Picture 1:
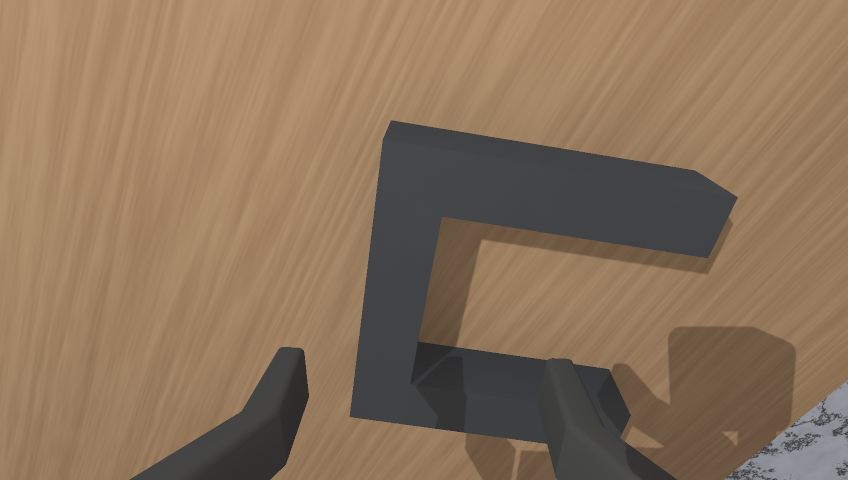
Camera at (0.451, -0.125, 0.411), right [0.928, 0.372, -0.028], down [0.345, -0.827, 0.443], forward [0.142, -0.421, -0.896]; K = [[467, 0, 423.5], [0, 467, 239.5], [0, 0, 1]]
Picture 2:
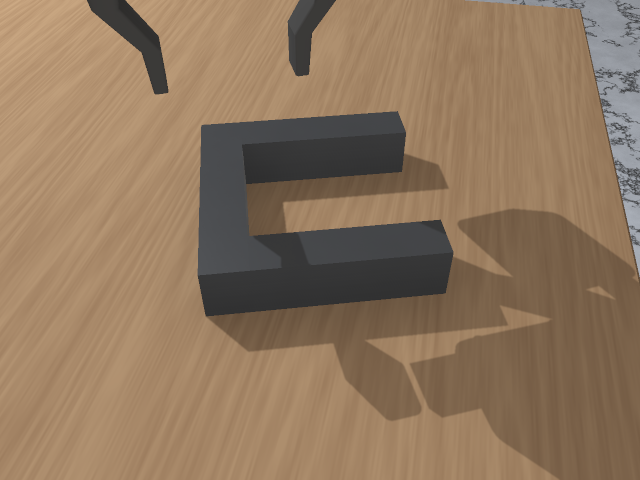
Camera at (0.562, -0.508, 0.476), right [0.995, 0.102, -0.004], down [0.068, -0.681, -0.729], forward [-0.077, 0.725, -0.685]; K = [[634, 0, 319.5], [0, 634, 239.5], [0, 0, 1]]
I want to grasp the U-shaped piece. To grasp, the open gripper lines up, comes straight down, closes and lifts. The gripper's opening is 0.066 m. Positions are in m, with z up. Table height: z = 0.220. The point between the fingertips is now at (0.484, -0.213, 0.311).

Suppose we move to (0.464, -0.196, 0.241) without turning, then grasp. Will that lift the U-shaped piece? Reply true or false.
false

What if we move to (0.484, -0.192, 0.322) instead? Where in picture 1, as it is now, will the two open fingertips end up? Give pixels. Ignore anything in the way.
(318, 344) and (591, 356)

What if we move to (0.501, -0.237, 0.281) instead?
(354, 377) and (534, 384)

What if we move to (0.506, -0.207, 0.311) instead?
(388, 384) and (621, 394)
